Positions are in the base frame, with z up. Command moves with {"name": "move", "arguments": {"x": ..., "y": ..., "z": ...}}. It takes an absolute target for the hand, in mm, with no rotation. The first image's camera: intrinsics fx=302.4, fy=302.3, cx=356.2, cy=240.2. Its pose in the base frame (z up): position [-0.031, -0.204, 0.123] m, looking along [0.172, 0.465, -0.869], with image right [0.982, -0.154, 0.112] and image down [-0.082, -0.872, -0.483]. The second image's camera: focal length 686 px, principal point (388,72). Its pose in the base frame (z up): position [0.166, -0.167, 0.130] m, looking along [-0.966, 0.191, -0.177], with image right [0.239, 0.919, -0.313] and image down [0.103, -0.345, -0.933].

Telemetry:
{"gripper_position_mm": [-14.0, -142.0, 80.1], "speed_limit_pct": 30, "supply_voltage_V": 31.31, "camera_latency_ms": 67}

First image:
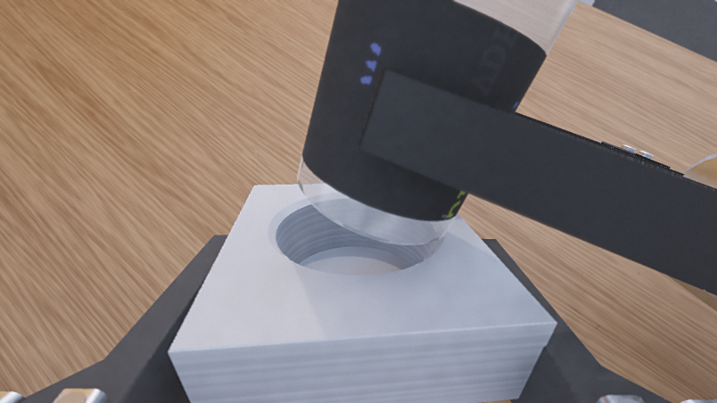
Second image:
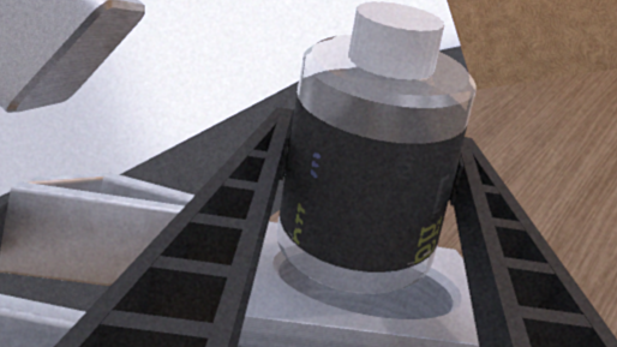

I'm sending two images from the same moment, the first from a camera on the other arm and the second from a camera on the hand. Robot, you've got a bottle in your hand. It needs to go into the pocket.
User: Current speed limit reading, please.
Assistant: 30%

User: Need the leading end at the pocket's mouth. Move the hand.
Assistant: {"name": "move", "arguments": {"x": -17.1, "y": -141.4, "z": 69.0}}
